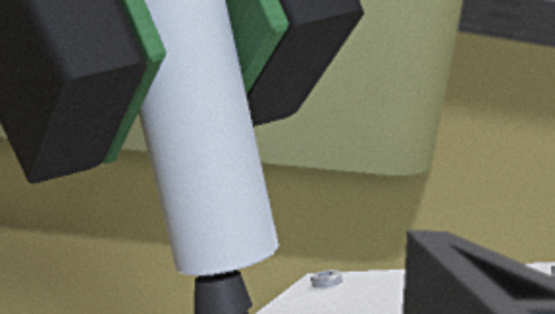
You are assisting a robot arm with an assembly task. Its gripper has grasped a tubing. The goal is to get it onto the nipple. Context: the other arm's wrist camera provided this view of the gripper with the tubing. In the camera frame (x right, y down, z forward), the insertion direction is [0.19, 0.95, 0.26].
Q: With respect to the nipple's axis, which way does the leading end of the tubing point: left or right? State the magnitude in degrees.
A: Right, 3 deg

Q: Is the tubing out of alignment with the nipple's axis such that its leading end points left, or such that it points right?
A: Right
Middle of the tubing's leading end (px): (227,258)
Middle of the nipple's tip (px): (217,276)
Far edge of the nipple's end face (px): (216,270)
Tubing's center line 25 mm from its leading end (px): (176,38)
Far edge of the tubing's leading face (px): (224,245)
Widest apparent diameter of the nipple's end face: 47 px
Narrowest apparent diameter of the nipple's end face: 11 px
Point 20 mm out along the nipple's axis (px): (185,99)
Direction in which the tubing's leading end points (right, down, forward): [0.24, 0.93, 0.27]
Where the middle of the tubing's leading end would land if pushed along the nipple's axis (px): (229,272)
